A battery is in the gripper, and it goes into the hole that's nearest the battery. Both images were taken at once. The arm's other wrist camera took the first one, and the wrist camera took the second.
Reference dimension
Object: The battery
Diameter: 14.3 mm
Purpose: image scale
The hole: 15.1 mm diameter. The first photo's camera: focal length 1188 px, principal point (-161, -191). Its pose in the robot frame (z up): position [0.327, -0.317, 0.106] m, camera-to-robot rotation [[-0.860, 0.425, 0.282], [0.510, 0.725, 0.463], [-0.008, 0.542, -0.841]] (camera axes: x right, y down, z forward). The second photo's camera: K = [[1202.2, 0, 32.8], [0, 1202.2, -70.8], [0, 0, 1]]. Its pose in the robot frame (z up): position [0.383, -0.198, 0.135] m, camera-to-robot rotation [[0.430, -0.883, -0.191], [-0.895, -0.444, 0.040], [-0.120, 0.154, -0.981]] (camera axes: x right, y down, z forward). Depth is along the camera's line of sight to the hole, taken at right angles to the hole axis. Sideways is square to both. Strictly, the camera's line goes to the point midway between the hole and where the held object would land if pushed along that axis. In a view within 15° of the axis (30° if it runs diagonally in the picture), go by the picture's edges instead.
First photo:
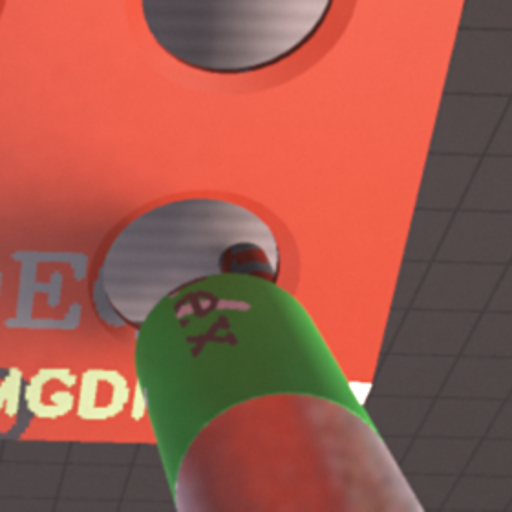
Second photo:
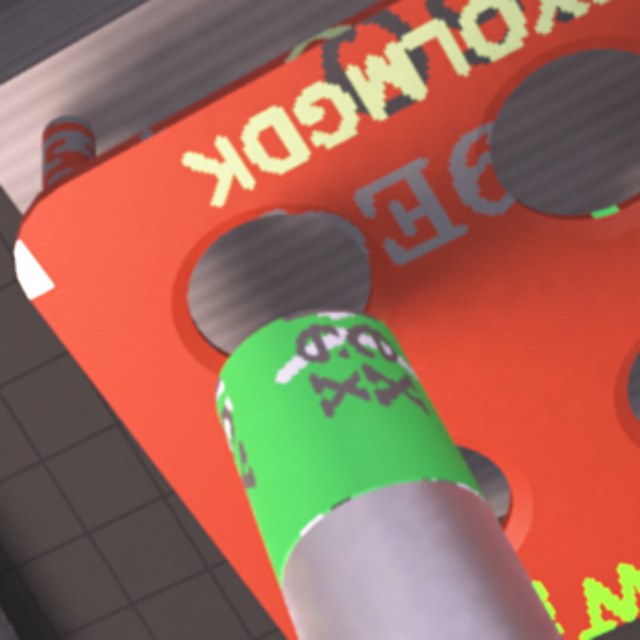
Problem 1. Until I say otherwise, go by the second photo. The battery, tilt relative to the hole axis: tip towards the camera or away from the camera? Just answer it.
towards

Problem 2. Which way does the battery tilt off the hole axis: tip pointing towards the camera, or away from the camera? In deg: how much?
towards, 10°
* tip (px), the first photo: (225, 355)
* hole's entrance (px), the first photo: (193, 277)
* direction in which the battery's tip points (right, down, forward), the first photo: [0.06, -0.15, 0.99]
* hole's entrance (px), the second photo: (282, 299)
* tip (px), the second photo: (306, 375)
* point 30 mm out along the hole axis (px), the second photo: (383, 626)
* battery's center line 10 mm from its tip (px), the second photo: (359, 491)
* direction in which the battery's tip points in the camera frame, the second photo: [-0.15, -0.45, 0.88]
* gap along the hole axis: 8.8 mm
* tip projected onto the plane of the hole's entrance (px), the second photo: (283, 301)
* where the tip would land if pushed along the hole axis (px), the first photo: (194, 275)
